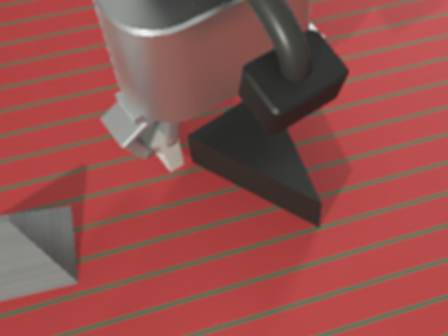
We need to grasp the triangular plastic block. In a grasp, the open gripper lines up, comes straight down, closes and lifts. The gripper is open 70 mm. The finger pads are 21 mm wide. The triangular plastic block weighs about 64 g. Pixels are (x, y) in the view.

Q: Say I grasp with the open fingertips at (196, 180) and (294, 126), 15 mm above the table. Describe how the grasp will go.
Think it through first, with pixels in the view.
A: Way in: clear.
The fingers overlap it by 13 mm from their tips.
Width at the pads: 50 mm
Once gripped, the pads press on it about 20° from head-on.
Weight: about 64 g
Center of mass: (258, 152), 4 mm horizontally from the middle of where it's gripped
The pads can hold that.
Answer: It's held firmly, and lifts cleanly.
